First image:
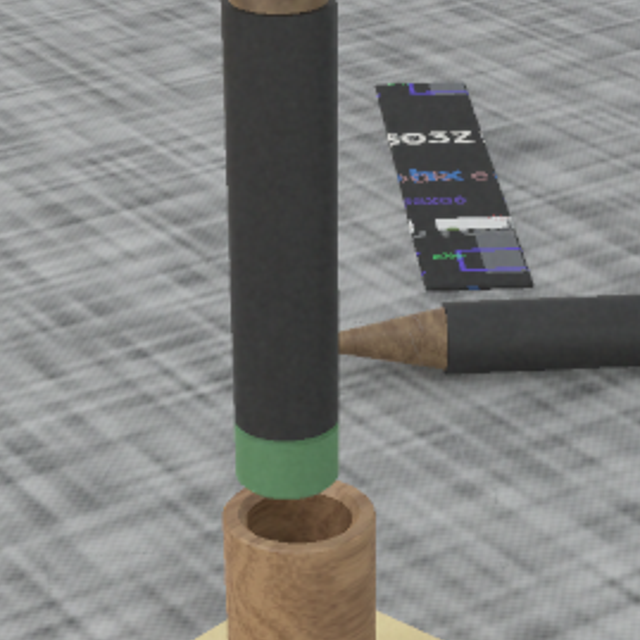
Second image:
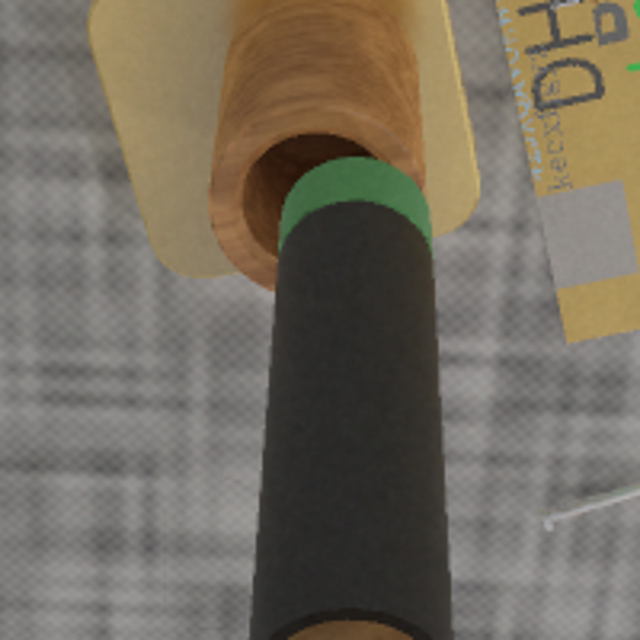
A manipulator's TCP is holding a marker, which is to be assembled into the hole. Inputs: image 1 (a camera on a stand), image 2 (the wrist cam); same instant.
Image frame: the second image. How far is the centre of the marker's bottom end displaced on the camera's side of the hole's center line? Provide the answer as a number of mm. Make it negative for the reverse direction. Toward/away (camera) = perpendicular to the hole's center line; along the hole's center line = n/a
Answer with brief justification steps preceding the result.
The second image: leading end at [356, 221], hole at [317, 207]
The first image: leading end at [287, 477], hole at [298, 511]
Let g be the gap along the axis, d the offset away from the second image's camera, and s the offset to the right in the second image
s ≈ 4.4 mm
In the second image it looks 1.4 mm out along the axis: 0.46 g + 0.89 d - 0.02 s = 1.4
In the first image it looks 5.6 mm out along the axis: 0.86 g + 0.41 d - 0.29 s = 5.6
Solving: g = 9.6 mm, d = -3.3 mm
Answer: 3.3
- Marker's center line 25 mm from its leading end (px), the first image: [285, 337]
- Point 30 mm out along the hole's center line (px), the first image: [295, 348]
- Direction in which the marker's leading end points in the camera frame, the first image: [-0.01, 0.84, 0.55]
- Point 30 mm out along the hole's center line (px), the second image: [313, 342]
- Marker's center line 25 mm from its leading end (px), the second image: [354, 338]
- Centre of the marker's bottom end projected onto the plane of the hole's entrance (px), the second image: [355, 182]
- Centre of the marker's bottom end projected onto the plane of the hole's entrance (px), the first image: [288, 528]
